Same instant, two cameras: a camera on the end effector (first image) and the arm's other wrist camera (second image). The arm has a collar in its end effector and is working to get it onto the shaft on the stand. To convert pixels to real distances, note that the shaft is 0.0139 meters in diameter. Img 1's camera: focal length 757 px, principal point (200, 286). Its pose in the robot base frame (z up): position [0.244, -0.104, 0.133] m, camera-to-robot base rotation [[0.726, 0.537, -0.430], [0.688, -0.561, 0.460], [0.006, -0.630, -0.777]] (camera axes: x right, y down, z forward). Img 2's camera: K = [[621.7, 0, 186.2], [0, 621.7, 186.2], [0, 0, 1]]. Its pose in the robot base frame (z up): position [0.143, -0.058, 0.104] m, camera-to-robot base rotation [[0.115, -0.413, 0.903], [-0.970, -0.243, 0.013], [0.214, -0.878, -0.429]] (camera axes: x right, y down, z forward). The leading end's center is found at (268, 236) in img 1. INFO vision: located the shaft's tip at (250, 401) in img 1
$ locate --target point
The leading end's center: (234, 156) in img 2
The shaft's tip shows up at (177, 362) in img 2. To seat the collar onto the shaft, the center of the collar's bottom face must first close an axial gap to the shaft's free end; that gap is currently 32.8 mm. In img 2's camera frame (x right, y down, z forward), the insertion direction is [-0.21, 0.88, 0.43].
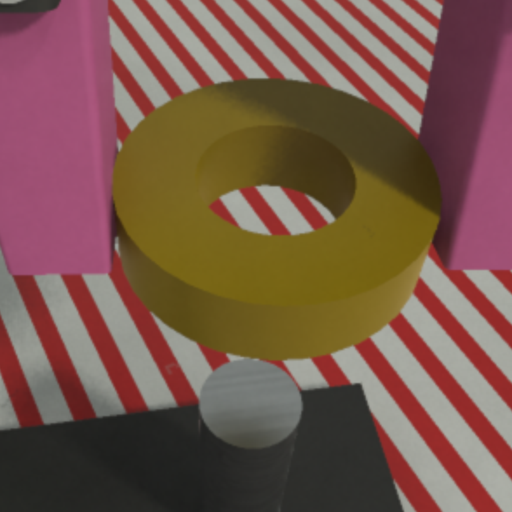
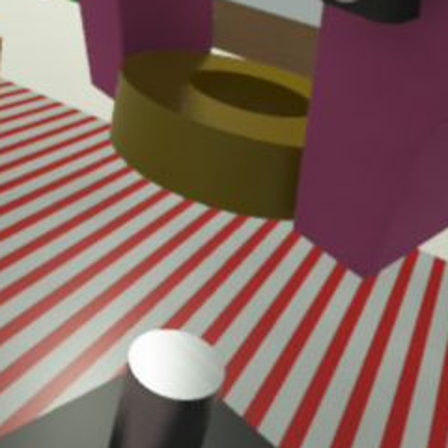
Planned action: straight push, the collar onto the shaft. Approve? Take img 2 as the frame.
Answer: Yes. It's lined up and straight, so slide it straight on.
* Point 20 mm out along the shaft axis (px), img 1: (260, 312)
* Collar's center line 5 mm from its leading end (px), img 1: (272, 201)
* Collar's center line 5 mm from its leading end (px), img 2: (244, 118)
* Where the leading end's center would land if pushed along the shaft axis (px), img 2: (177, 362)
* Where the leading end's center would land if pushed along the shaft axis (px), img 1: (250, 401)
